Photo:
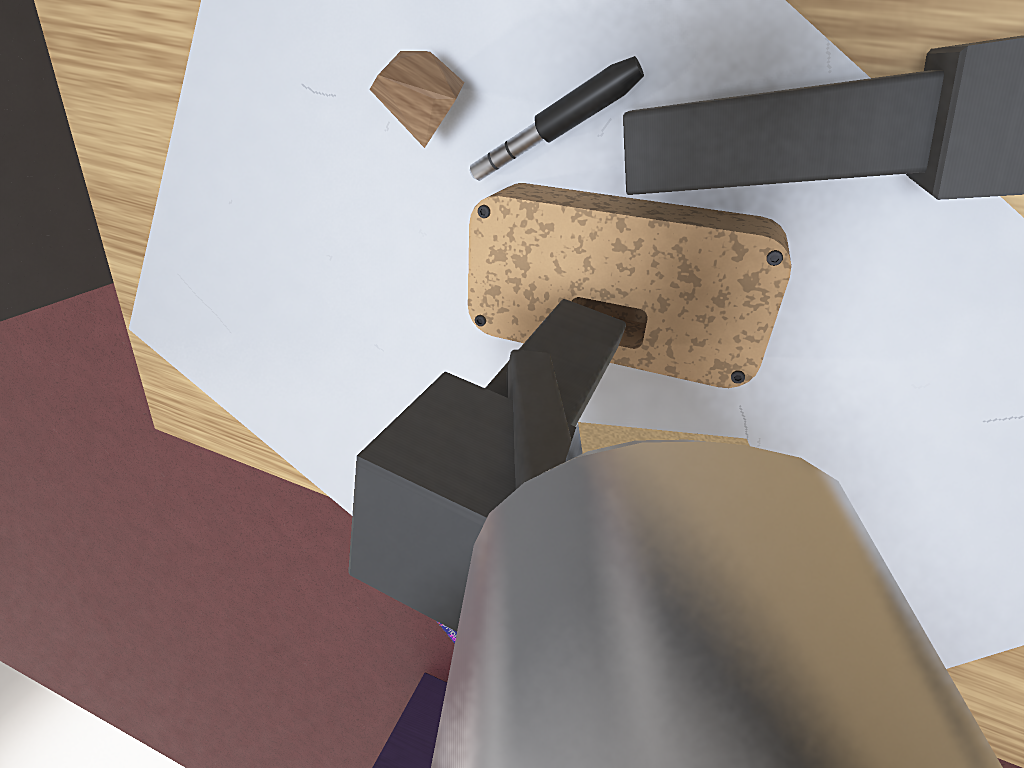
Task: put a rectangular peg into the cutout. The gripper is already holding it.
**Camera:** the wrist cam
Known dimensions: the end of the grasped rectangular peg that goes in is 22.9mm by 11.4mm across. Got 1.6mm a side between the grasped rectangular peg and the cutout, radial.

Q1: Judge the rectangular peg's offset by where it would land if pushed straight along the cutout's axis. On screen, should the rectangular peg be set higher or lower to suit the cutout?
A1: lower
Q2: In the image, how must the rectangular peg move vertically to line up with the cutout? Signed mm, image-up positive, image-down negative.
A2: -0.7 mm
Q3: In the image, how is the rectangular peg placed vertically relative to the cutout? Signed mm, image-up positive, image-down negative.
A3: +0.7 mm
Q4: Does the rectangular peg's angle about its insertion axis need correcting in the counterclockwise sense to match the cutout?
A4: Yes.
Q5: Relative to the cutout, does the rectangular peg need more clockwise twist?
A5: No.
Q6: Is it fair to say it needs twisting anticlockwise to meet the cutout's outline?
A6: Yes
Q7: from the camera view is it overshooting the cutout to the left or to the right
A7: to the left
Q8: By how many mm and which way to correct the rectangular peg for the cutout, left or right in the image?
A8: 4.7 mm right
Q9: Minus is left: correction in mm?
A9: 4.7 mm
